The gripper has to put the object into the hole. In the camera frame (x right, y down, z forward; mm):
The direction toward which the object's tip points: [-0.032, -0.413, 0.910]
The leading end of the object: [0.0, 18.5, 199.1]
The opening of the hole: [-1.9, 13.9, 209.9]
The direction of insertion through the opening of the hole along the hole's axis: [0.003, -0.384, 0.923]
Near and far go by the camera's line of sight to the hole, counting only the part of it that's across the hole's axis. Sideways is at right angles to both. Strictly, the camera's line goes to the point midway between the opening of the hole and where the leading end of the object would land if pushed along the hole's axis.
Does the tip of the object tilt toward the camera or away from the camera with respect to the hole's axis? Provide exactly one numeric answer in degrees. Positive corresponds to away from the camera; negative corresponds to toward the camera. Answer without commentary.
-2
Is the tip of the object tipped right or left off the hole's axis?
left
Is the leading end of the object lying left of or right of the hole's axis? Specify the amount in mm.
right, 1.9 mm
